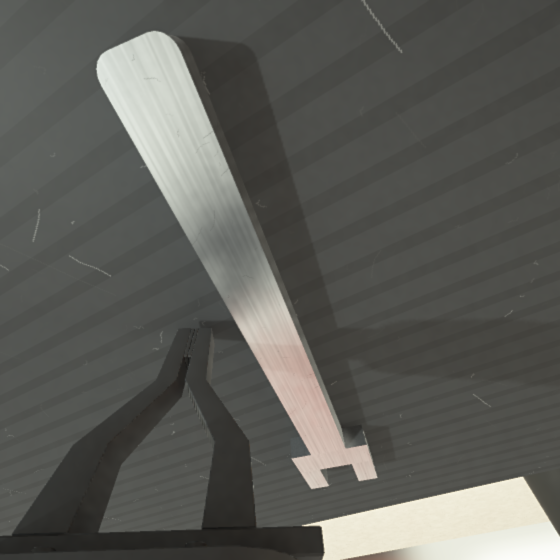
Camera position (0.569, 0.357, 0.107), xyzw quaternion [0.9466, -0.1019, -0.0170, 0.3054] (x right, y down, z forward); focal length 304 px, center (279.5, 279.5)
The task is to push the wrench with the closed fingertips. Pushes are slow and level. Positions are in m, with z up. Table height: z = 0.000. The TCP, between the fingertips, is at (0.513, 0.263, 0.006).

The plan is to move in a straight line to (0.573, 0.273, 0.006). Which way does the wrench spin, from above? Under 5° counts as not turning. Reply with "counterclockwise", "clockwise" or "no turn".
clockwise

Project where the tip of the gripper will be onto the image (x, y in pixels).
(320, 297)

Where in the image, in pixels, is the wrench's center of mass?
(296, 378)

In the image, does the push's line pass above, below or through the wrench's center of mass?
Above it
